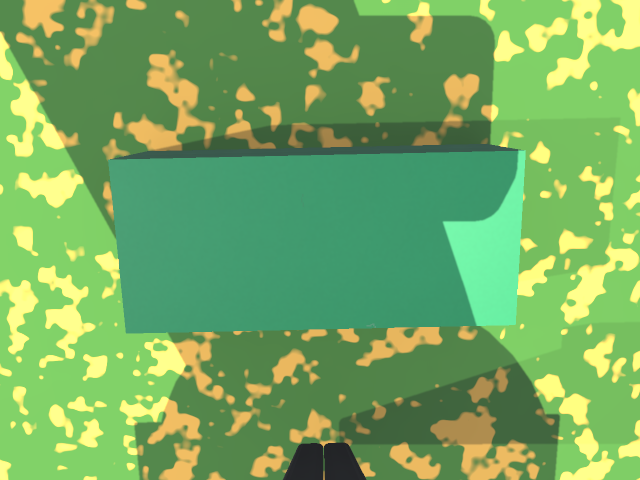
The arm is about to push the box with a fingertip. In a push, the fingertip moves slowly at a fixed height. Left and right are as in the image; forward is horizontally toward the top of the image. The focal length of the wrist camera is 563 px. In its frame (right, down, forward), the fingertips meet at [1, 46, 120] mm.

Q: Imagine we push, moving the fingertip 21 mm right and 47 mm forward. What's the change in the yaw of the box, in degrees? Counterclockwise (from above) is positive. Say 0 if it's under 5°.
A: 27

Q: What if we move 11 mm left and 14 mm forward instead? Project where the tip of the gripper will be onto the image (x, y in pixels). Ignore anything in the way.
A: [272, 394]

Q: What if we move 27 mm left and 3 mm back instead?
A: [197, 469]
